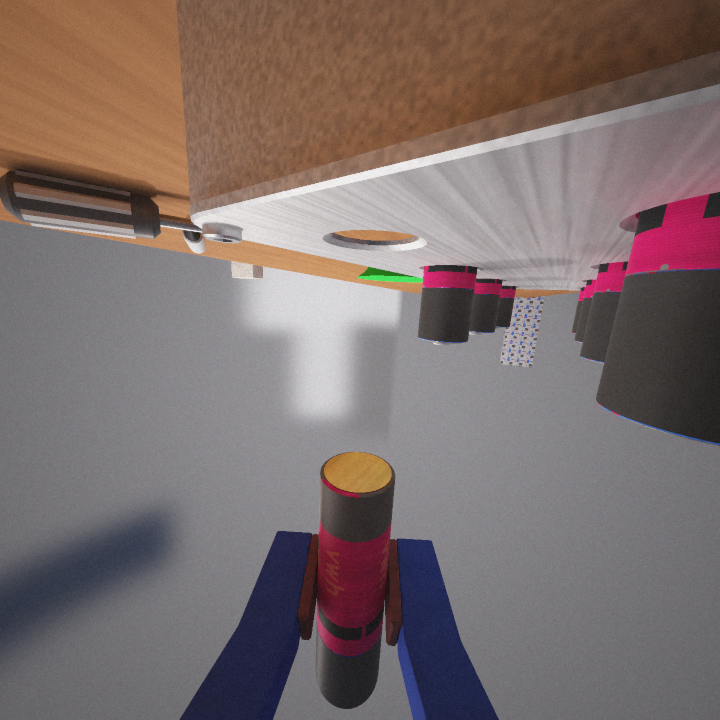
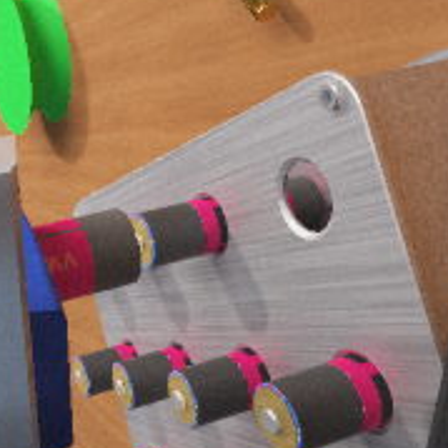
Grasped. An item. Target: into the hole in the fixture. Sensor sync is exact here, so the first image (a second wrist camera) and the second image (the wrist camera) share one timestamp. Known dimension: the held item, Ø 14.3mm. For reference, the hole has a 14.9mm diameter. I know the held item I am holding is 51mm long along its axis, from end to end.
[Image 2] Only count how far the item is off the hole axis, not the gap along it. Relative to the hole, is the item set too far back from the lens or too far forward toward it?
Too far forward toward the lens, 2.1 mm.

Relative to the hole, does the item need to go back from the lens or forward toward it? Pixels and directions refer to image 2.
Back from the lens, 2.1 mm.

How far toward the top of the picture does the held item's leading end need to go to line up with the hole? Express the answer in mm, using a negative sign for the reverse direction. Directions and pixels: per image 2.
0.6

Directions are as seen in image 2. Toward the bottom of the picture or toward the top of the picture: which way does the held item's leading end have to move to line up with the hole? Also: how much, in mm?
0.6 mm up

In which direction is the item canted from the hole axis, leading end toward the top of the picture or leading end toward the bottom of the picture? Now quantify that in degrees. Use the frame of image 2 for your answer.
0.0°

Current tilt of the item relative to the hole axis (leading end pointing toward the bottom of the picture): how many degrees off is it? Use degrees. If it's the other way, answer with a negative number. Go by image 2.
0.0

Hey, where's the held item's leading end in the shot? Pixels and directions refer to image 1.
(357, 470)

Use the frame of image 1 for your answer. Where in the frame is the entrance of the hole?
(374, 242)

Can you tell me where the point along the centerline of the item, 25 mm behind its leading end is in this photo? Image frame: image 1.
(352, 576)

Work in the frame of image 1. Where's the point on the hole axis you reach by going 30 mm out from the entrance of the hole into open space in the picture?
(364, 410)

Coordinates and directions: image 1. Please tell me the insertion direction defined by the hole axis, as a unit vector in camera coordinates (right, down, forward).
[0.05, -0.98, -0.21]

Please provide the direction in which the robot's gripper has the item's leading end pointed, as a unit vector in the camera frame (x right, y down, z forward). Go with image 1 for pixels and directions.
[0.05, -0.98, -0.21]

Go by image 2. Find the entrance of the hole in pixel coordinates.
(303, 198)

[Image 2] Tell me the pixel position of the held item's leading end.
(125, 245)

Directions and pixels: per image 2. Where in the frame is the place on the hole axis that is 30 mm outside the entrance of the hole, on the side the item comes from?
(172, 230)

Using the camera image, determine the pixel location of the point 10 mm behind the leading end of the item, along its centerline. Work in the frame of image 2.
(75, 257)

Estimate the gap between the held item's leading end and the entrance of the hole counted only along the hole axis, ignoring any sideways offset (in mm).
41.2

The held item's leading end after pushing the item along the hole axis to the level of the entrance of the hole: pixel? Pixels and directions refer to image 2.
(310, 199)

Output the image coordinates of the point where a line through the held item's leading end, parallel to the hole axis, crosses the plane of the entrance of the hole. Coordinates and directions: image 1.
(370, 239)

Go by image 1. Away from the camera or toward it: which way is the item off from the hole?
toward

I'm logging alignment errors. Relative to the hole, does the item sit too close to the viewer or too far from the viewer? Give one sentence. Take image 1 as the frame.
It sits too close to the viewer.
